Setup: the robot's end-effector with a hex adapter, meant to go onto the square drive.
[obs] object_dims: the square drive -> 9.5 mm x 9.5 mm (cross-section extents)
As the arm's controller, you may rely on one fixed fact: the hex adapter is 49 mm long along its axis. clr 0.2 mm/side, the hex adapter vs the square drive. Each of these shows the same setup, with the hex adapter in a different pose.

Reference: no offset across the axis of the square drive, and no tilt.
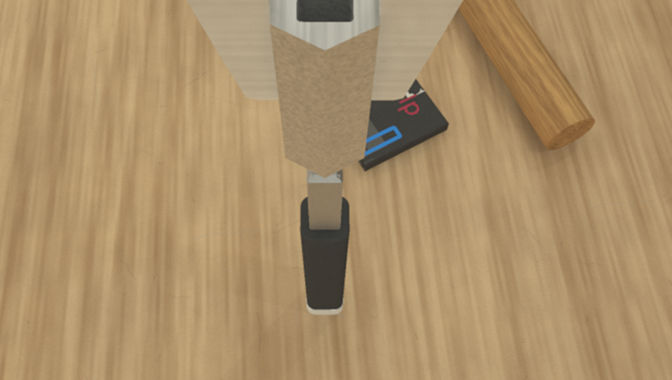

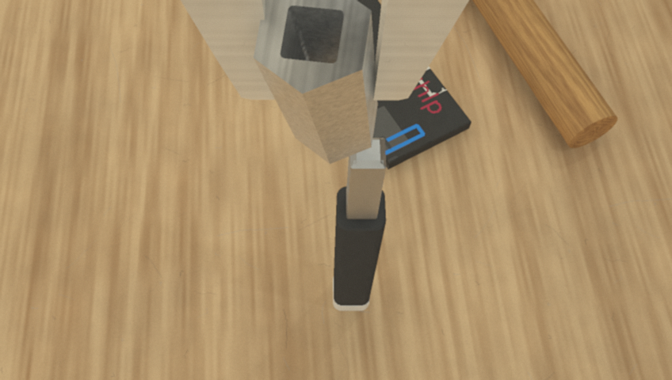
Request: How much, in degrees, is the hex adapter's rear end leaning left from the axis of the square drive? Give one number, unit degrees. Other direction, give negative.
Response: 5

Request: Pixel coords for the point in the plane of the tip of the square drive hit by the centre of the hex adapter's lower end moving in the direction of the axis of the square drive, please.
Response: (335, 148)

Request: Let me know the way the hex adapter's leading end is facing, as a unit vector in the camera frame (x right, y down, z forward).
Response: [0.08, 0.21, 0.97]

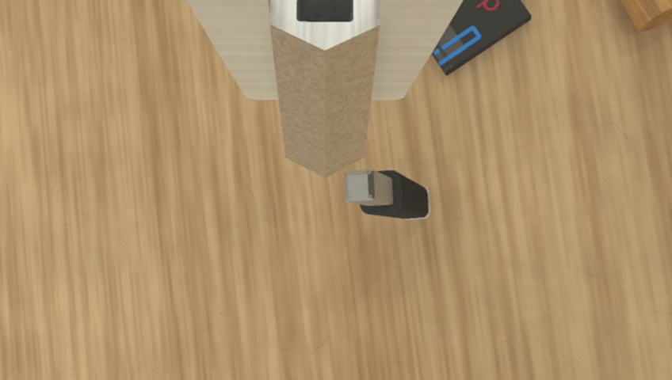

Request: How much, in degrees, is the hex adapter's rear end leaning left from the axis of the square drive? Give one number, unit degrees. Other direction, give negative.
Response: -14

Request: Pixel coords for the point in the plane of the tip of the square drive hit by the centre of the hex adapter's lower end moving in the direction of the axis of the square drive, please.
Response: (359, 156)

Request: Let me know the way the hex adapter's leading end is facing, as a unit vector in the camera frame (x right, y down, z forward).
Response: [-0.02, 0.43, 0.90]

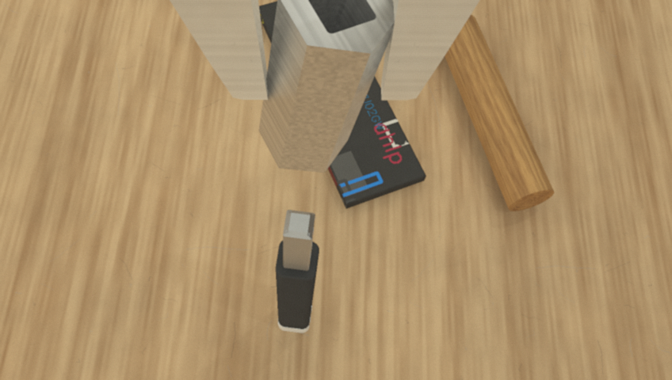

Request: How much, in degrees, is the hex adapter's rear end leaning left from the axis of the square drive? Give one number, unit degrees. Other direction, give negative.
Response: -6

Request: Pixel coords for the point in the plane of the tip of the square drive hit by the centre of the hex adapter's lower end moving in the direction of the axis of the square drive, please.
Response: (299, 222)

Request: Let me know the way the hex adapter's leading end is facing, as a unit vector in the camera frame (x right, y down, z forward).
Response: [-0.18, 0.40, 0.90]

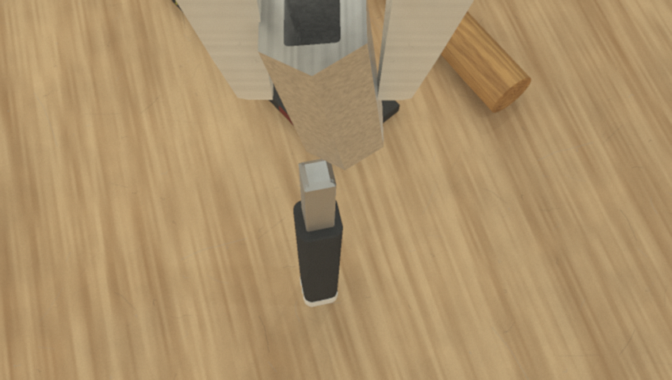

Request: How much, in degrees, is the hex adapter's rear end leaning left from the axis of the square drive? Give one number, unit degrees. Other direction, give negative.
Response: 8

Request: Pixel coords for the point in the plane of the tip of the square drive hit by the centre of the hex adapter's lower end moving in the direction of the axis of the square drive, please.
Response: (341, 178)

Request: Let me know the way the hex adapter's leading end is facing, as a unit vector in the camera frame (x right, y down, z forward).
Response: [0.12, 0.30, 0.95]

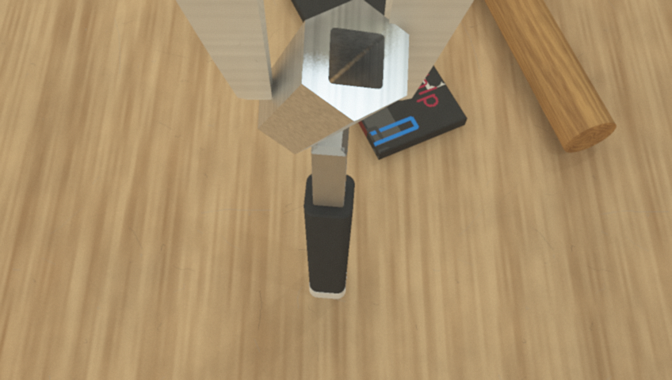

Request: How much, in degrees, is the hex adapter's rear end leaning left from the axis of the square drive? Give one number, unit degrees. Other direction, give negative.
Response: -14

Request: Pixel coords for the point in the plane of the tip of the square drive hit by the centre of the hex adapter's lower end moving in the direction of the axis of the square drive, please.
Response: (298, 134)

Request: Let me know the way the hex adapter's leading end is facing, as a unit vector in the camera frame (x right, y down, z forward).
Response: [-0.27, 0.07, 0.96]

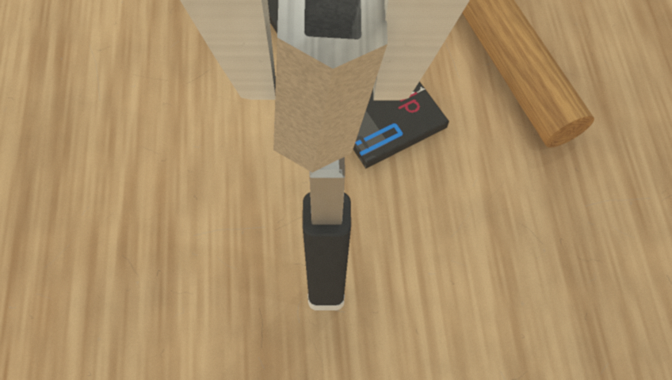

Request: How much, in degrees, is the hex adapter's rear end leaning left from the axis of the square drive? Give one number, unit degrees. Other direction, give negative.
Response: -5

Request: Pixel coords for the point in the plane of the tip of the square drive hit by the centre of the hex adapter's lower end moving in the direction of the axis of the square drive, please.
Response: (313, 160)

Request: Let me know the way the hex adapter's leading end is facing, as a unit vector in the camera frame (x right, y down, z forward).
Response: [-0.11, 0.34, 0.94]

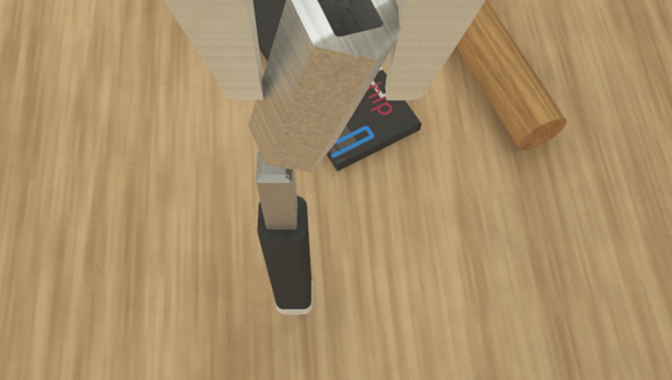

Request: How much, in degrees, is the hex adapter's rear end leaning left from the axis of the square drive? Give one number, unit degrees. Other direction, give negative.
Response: -14

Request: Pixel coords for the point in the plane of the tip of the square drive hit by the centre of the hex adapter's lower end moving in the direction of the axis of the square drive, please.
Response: (294, 161)

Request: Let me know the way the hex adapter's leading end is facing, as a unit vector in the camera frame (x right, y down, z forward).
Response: [-0.27, 0.38, 0.89]
